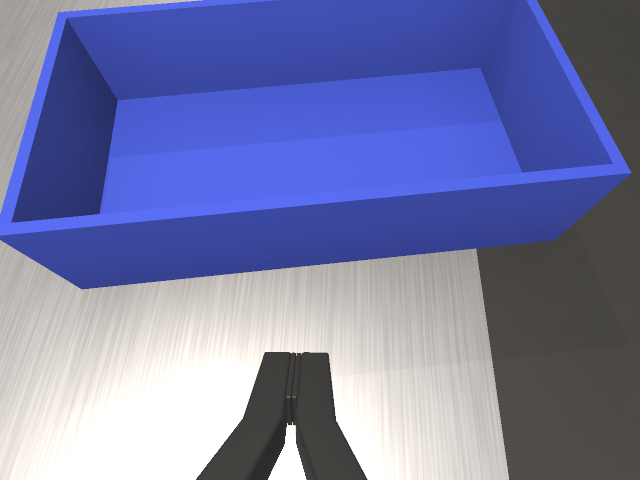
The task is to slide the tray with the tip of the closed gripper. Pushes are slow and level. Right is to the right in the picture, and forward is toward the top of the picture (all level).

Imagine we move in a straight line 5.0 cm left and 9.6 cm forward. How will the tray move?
It slides, and turns clockwise by about 35° (seen from above).

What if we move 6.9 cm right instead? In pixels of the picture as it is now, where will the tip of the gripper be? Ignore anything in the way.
(514, 365)

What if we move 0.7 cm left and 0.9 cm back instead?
(272, 396)

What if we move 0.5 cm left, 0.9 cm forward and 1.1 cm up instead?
(280, 329)

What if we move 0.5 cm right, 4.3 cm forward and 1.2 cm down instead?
(313, 256)

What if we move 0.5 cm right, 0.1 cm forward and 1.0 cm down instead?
(314, 366)
